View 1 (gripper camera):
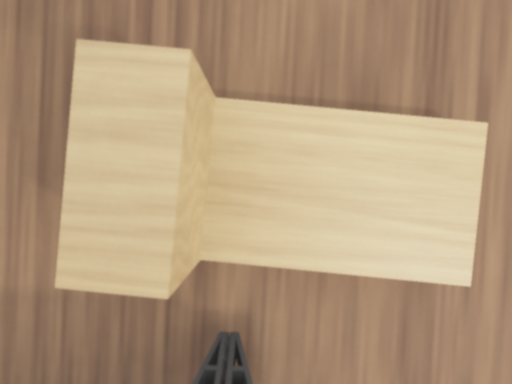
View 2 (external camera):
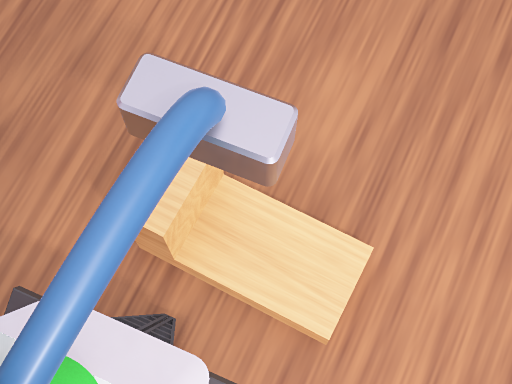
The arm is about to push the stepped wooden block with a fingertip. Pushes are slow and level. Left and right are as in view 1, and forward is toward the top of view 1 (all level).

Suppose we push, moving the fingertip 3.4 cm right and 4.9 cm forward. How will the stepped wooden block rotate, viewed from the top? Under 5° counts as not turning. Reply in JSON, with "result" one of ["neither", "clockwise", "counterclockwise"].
{"result": "counterclockwise"}
